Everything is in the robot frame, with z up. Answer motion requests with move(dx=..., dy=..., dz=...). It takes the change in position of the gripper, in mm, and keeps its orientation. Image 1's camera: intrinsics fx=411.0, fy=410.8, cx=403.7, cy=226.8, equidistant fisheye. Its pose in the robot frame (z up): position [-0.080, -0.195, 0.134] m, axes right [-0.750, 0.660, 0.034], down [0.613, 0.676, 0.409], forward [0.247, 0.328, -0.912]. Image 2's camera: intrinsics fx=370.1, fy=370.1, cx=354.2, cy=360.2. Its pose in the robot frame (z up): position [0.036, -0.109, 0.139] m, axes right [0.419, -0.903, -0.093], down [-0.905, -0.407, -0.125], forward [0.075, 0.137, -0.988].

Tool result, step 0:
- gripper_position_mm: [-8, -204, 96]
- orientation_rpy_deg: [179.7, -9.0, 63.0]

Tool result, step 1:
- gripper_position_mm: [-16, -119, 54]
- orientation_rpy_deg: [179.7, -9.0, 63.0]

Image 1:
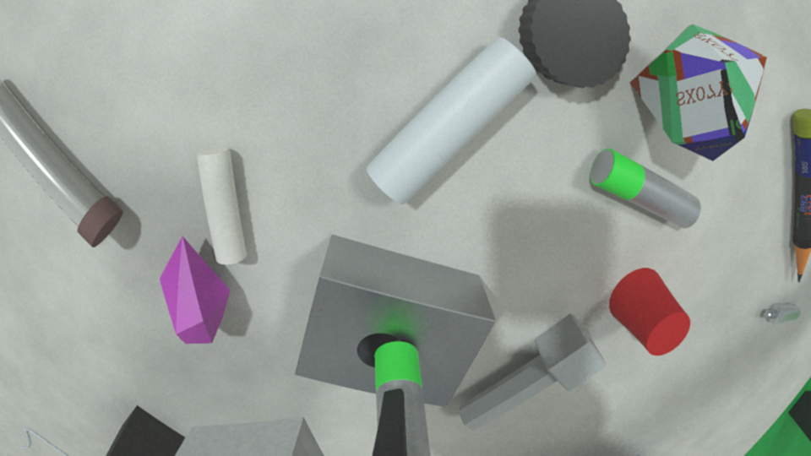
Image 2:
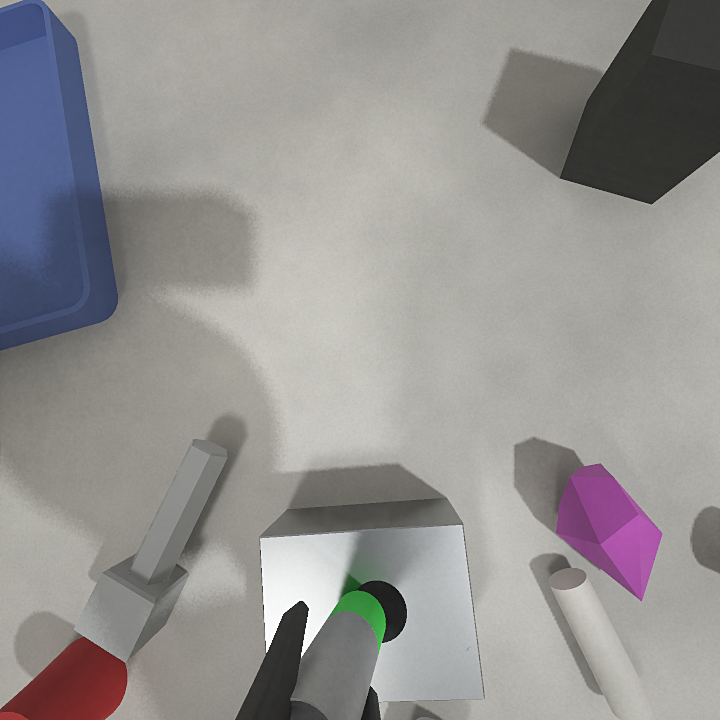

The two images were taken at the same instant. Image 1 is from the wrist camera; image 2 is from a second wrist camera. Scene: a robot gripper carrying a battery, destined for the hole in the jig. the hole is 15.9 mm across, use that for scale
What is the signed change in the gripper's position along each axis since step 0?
[-8, 85, -42]
